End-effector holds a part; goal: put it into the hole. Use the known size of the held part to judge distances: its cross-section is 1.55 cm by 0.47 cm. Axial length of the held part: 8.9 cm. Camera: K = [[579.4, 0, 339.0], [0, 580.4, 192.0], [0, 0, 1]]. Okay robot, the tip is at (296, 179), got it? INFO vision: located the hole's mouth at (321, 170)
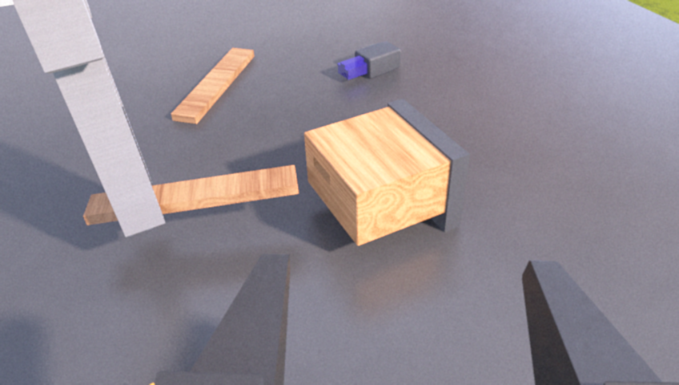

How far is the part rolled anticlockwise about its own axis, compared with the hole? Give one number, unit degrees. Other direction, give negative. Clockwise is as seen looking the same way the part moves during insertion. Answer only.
5
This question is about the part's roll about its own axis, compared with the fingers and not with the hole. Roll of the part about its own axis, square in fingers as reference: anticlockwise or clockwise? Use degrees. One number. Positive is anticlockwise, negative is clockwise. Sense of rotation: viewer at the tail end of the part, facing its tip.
0
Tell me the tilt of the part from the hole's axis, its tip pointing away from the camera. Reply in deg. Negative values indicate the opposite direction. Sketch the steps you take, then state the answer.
If it were straight, the part would be seen about 74° from end-on
It's seen about 90° from end-on
Its tail end leans 90 - 74 = 16° further from the camera, so its tip points nearer to the camera
Final answer: -16
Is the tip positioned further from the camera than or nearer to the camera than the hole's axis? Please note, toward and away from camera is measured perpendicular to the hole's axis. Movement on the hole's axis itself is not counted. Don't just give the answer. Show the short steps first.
Tip at (296, 179), hole at (321, 170)
Gap along the axis ≈ 10.6 mm
Pushed straight in, it lands at (318, 171)
Its miss has a component of 3.3 px further from the camera
Scale that way ≈ 0.73 px/mm
Offset = 3.3 / 0.73 = 4.5 mm
Final answer: further
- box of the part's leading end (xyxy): [294, 164, 298, 193]
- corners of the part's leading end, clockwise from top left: (294, 164), (295, 173), (298, 193), (297, 184)
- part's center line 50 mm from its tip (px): (180, 196)
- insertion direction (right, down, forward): [0.89, -0.31, 0.34]
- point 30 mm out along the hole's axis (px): (256, 192)
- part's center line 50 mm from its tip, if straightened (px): (183, 216)
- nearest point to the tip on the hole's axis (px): (299, 178)
